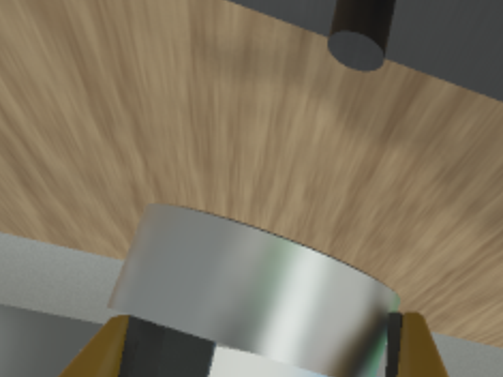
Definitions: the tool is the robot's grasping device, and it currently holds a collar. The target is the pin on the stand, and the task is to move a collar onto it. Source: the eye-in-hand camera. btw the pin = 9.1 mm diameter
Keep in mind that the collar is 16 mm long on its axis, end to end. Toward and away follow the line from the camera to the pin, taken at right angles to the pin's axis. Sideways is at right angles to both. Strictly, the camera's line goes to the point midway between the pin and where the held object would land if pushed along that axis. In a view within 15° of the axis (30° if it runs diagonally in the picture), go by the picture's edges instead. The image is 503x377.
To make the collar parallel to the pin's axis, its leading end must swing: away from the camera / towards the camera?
Away

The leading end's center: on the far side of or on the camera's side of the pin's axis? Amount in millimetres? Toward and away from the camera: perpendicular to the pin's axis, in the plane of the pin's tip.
Far side, 9 mm

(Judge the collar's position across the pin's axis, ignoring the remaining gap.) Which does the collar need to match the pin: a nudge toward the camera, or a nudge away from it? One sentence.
It needs a nudge toward the camera.

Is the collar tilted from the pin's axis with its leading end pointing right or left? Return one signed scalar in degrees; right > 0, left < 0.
7

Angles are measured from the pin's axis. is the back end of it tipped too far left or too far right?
left

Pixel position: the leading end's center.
[281, 258]

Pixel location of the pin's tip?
[356, 52]

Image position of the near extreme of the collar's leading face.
[279, 234]

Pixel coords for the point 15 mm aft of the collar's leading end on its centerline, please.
[249, 347]

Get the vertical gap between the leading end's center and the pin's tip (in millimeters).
34 mm

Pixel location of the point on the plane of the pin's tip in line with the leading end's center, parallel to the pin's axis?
[321, 74]
